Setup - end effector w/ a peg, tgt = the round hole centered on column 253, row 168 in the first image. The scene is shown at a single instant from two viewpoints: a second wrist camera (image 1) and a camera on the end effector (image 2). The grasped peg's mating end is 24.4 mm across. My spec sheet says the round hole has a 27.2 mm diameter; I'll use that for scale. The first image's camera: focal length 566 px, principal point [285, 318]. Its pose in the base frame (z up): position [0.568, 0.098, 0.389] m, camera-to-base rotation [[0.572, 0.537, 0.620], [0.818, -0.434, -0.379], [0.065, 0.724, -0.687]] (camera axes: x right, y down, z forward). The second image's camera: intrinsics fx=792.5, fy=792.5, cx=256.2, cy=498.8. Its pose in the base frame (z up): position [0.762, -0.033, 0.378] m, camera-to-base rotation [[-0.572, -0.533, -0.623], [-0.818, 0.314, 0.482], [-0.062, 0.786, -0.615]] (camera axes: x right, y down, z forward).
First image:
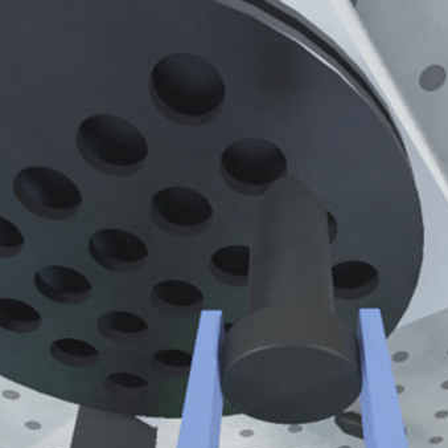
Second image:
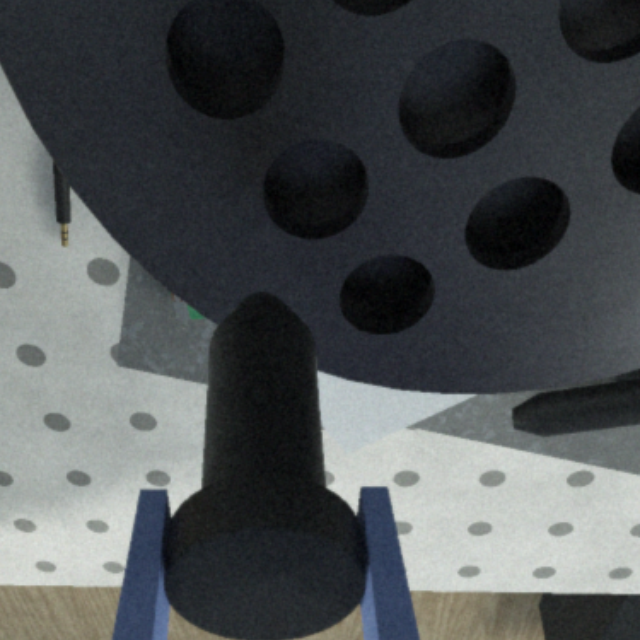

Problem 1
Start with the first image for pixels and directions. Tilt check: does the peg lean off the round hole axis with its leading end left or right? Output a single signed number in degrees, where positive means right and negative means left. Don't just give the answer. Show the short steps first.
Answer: Leading end at [289, 190]
50 mm back along its center line: [290, 297]
If it were straight, that would be at [290, 297]
The difference has a component of 0.0 px right
At about 3.51 px/mm, that's 0.0 / 3.51 = 0.0 mm
Its back end leans asin(0.0 / 50) = 0° that way
Final answer: 0
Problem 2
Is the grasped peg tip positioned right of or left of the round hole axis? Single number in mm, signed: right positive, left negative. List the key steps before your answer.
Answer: Leading end at [289, 190], round hole at [253, 168]
Gap along the axis ≈ 32.5 mm
Pushed straight in, it lands at [288, 137]
Its miss has a component of 34.3 px right
Scale that way ≈ 2.57 px/mm
Offset = 34.3 / 2.57 = 13.3 mm
Final answer: 13.3
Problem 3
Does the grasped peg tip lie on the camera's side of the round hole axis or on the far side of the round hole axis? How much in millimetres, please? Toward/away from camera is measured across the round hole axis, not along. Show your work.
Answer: The first image: leading end at [289, 190], round hole at [253, 168]
The second image: leading end at [262, 312], round hole at [315, 191]
Let g be the gap along the axis, d the offset away from the first image's camera, and s the offset to the right in the first image
s ≈ 13.3 mm
In the first image it looks 6.3 mm out along the axis: 0.56 g + 0.82 d - 0.04 s = 6.3
In the second image it looks 25.3 mm out along the axis: 0.48 g - 0.86 d - 0.17 s = 25.3
Solving: g = 32.5 mm, d = -13.9 mm
Final answer: 13.9 mm to the camera's side
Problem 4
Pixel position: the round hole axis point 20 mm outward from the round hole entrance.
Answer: [251, 199]
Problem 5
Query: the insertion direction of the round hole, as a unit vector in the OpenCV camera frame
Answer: [0.00, -0.76, 0.66]
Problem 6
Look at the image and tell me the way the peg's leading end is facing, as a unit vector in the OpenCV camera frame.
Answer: [0.00, -0.76, 0.66]
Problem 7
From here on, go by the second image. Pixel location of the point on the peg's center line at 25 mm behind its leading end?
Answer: [262, 380]
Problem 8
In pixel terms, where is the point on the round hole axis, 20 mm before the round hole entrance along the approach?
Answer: [319, 234]
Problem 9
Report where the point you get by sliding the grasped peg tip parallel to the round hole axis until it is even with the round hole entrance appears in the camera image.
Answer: [261, 238]
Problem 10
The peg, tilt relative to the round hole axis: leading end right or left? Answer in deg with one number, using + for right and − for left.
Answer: 0
